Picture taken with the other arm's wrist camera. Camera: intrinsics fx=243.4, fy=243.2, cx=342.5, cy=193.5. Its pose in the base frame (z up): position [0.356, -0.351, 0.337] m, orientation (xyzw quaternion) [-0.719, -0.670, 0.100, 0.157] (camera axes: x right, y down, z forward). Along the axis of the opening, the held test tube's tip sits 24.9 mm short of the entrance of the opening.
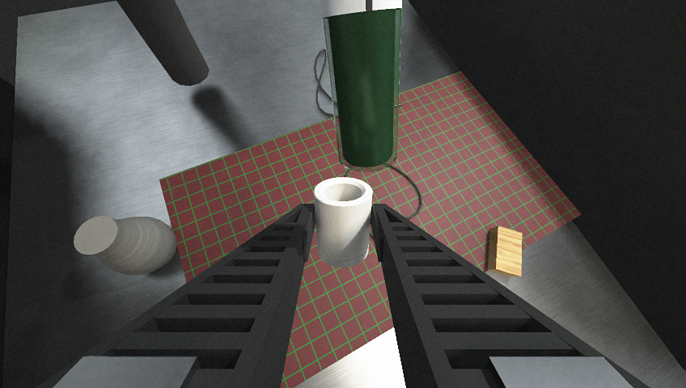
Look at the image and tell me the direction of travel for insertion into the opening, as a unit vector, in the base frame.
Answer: [0.63, 0.00, -0.78]
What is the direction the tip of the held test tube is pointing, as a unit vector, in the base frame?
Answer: [0.58, 0.10, -0.81]
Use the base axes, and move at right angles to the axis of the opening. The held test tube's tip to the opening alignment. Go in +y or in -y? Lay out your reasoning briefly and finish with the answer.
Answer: Move right ≈ -7.4 mm, along [0.12, 0.99, 0.09]
Move away from the camera ≈ 29.5 mm, along [-0.77, 0.15, -0.62]
y: -7.4 × 0.99 + 29.5 × 0.15 = -2.9 mm
So: -y
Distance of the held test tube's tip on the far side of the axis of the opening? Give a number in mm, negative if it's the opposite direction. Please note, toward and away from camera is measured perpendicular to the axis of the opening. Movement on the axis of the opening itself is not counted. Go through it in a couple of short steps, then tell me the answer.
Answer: Tip at x=367, y=159, opening at x=343, y=189
Gap along the axis ≈ 24.9 mm
Pushed straight in, it lands at x=363, y=237
Its miss has a component of 46.3 px towards the camera
Scale that way ≈ 1.57 px/mm
Offset = 46.3 / 1.57 = 29.5 mm
So: -29.5
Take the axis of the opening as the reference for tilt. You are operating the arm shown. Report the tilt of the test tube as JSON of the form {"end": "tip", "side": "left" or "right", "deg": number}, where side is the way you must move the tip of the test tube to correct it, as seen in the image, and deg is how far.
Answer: {"end": "tip", "side": "left", "deg": 5}
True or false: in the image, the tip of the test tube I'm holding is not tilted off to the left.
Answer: True
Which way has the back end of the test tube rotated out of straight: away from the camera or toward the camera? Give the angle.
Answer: Toward the camera, 4°
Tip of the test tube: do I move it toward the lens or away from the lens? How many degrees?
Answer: Toward the lens, 4°
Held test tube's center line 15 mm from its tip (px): x=364, y=96
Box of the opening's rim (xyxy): [323, 180, 362, 199]
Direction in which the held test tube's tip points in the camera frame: [0.10, 0.82, 0.56]
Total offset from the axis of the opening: 30.4 mm
